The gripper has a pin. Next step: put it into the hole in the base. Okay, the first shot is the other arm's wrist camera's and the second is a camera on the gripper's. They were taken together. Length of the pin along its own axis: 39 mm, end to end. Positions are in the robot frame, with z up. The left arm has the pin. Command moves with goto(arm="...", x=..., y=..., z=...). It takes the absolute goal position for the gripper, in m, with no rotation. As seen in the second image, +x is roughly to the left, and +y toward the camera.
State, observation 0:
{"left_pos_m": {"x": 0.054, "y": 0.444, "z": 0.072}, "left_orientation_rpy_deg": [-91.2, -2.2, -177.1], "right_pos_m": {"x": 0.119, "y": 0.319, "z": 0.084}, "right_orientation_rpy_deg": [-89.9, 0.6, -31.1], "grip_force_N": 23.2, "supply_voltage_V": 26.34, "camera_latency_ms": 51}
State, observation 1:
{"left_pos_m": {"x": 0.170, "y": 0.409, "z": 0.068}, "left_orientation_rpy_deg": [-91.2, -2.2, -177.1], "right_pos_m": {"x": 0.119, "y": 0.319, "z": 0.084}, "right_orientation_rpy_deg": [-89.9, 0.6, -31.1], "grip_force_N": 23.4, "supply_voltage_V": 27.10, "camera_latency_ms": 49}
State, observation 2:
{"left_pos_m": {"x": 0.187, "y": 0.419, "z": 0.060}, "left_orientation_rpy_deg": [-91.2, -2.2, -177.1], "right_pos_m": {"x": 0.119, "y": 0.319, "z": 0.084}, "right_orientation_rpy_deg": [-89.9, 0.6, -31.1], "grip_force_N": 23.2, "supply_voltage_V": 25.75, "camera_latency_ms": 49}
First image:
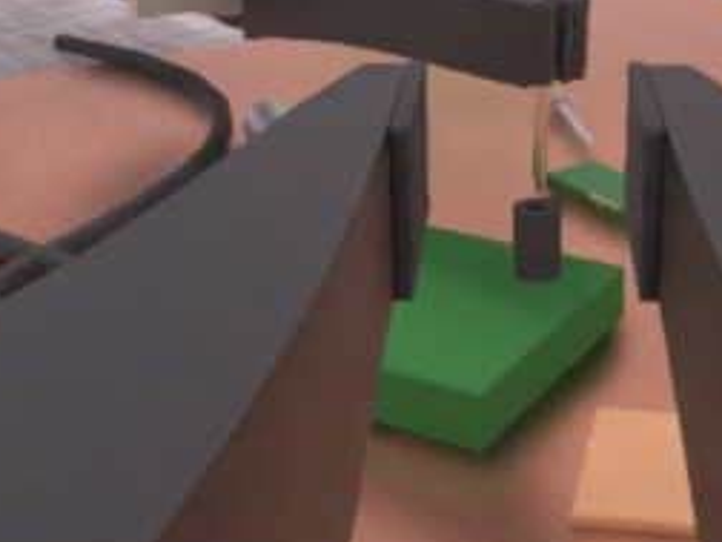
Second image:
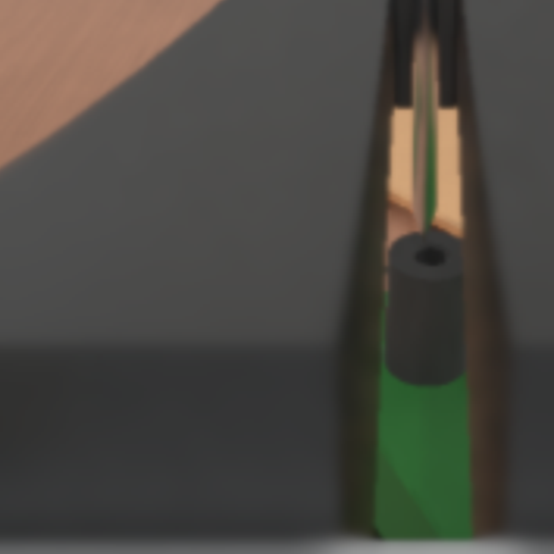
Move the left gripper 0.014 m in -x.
goto(arm="left", x=0.173, y=0.419, z=0.060)
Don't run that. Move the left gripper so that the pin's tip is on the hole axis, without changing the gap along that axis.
goto(arm="left", x=0.186, y=0.418, z=0.060)
